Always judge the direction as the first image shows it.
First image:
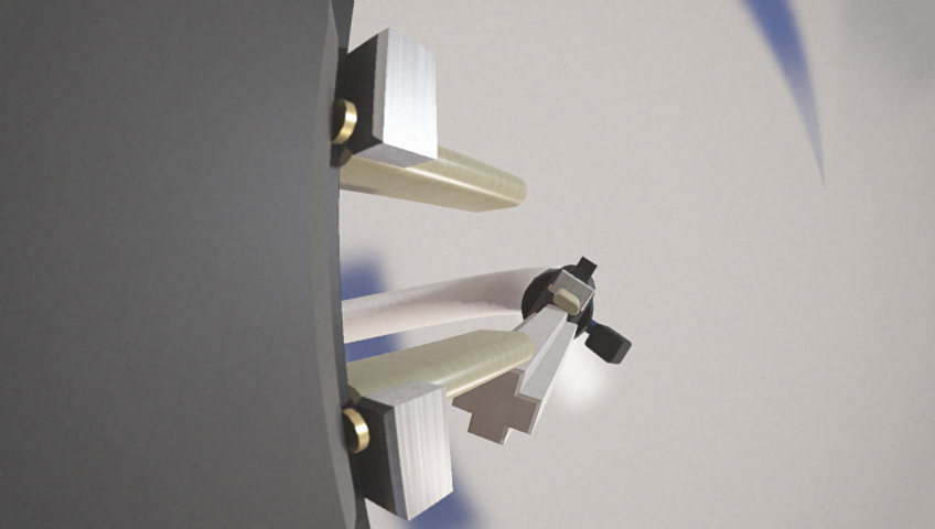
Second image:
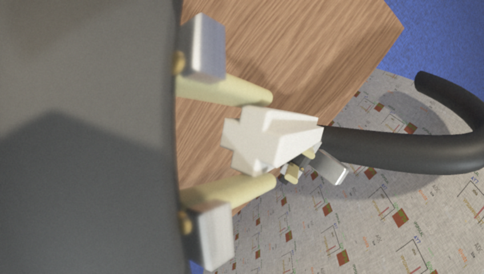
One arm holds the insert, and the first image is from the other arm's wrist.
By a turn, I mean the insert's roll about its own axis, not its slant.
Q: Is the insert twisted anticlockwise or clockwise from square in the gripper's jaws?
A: anticlockwise
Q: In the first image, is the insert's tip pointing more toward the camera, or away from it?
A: toward
